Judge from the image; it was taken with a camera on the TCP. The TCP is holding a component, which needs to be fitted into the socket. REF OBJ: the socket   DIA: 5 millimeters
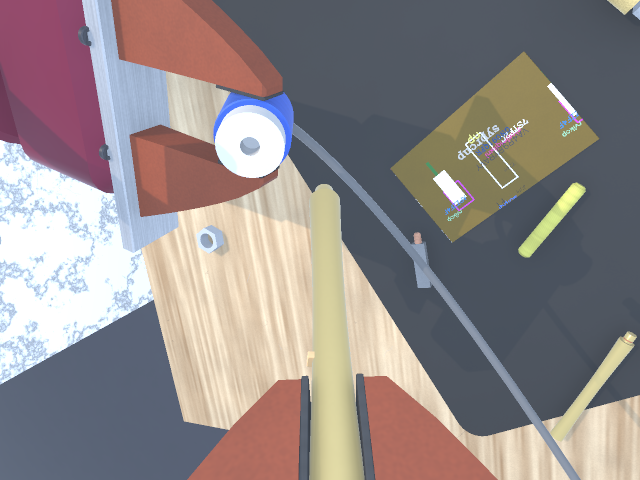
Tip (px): (324, 191)
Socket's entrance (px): (249, 146)
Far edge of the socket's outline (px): (249, 155)
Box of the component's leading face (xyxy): [314, 183, 333, 199]
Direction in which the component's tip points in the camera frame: [-0.02, -0.60, 0.80]
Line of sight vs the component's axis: 31°
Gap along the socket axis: 12 mm
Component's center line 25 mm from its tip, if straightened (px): (326, 251)
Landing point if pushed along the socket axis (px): (323, 170)

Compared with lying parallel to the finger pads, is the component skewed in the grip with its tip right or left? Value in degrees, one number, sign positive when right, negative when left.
0

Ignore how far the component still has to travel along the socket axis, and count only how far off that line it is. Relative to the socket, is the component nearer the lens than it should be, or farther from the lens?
Farther

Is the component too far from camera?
Yes

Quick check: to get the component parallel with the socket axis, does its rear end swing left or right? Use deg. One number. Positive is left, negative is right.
1

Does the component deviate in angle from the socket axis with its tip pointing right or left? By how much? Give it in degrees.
1° left

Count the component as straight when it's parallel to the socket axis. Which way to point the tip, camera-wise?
Away from the camera.

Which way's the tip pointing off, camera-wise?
Toward the camera.
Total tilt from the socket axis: 3°
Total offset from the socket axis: 20 mm
